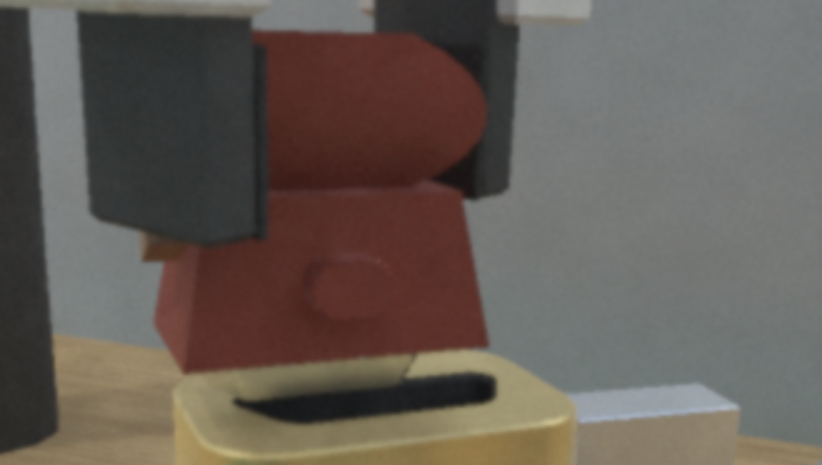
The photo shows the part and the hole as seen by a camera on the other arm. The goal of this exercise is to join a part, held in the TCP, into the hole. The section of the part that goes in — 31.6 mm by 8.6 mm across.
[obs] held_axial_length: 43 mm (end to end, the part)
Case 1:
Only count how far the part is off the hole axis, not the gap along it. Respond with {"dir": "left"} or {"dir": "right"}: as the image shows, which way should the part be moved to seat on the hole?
{"dir": "right"}
